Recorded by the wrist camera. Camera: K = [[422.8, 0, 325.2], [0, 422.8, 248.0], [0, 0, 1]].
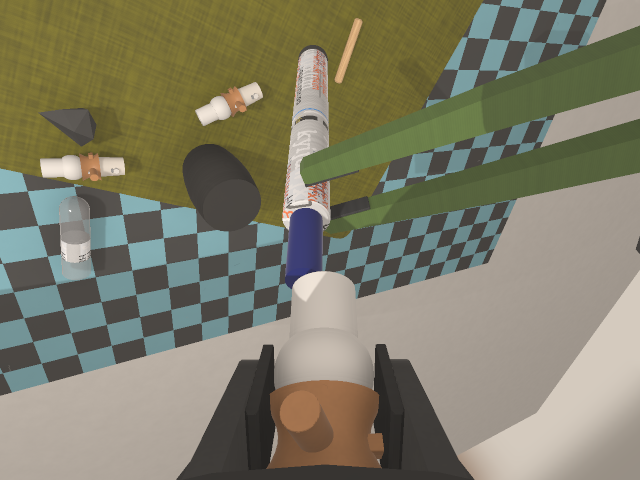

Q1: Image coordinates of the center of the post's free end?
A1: (303, 280)
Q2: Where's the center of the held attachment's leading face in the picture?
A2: (323, 289)
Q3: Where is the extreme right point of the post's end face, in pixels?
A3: (322, 280)
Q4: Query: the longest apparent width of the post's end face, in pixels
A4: 38 px
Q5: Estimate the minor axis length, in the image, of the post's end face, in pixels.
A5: 24 px
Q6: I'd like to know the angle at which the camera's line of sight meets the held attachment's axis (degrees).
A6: 55°
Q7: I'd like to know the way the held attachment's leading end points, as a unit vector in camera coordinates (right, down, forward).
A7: [-0.01, -0.76, 0.66]
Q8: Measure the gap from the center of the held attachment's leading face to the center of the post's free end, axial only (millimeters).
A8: 4.7 mm
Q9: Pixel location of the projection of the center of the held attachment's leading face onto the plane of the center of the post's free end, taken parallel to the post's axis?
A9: (323, 273)
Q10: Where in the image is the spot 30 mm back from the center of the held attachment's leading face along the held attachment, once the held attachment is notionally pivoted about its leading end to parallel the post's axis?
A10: (323, 427)
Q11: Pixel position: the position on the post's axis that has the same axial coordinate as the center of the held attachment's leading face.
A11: (303, 296)
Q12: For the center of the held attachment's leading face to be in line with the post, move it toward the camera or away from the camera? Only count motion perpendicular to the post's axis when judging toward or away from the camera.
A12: Away
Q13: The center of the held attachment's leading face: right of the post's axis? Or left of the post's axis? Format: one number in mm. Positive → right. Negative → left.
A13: 4.5
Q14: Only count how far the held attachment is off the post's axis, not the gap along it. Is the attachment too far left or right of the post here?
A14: right
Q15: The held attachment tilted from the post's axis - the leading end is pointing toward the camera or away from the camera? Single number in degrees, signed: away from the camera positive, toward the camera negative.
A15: -4
